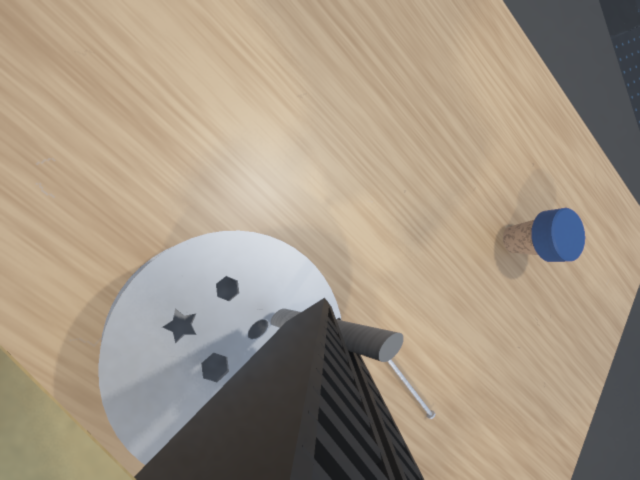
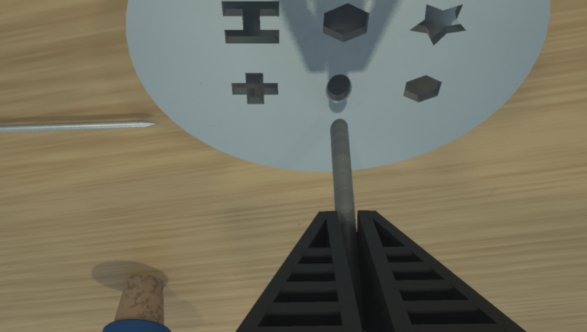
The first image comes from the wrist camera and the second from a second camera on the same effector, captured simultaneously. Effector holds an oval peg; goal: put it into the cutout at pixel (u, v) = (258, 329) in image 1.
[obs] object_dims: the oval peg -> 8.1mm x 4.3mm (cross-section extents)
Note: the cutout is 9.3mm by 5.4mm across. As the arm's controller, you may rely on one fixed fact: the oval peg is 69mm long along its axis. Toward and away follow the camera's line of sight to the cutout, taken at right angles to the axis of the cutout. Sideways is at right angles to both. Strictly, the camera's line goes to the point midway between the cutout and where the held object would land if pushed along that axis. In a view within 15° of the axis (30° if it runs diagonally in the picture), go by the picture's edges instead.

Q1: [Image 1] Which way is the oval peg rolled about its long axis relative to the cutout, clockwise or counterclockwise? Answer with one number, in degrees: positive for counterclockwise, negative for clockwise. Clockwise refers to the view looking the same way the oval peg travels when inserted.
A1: 1
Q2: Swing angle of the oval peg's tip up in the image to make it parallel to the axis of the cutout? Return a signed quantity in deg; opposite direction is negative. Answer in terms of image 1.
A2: 0
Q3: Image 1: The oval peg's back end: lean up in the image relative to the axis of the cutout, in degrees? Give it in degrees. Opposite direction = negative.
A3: 0
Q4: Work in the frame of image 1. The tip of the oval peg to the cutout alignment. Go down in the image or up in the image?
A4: Down
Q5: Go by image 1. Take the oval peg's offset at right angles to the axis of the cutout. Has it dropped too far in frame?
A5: No
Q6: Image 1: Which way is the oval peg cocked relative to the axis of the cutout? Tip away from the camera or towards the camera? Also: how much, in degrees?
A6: 0 deg
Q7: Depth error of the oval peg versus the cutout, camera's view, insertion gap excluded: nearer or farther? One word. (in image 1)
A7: farther
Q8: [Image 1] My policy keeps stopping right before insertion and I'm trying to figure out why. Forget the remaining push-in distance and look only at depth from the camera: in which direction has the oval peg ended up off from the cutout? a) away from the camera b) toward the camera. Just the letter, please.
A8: a
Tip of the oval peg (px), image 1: (279, 316)
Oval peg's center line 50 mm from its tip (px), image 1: (347, 335)
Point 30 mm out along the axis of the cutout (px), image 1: (289, 340)
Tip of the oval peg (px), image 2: (339, 129)
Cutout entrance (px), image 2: (338, 89)
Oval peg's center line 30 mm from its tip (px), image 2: (346, 239)
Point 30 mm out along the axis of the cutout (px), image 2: (346, 197)
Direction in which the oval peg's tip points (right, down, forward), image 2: [-0.01, -0.81, 0.58]
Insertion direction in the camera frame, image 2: [-0.01, -0.82, 0.57]
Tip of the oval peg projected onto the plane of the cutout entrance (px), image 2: (337, 110)
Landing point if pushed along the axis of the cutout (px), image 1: (273, 315)
